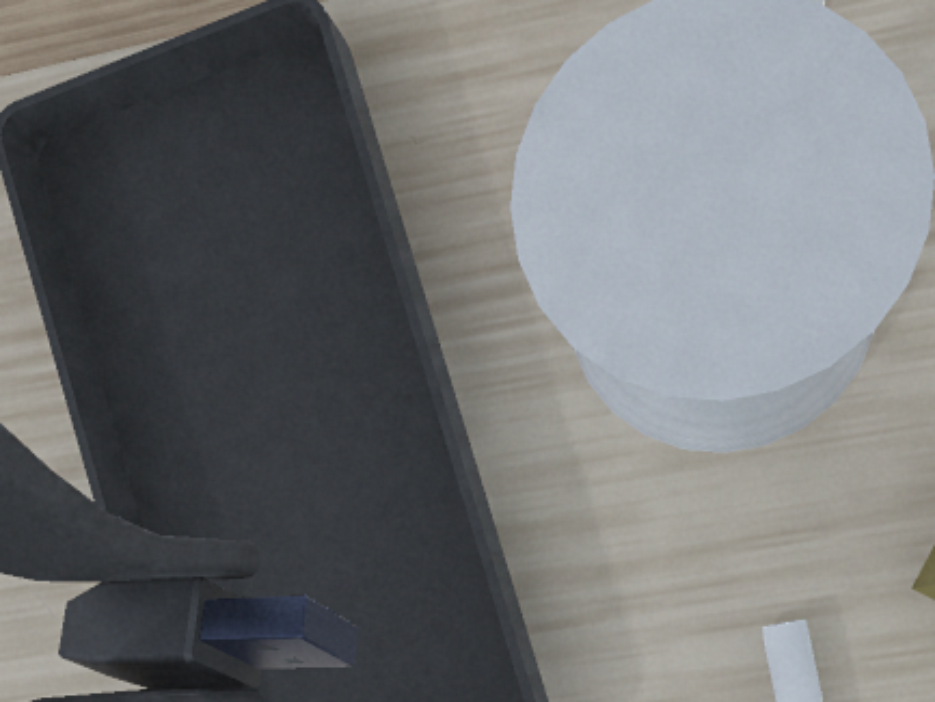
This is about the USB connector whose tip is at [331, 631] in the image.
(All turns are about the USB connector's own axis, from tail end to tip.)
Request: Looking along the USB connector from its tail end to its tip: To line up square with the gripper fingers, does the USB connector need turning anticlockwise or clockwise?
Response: Clockwise
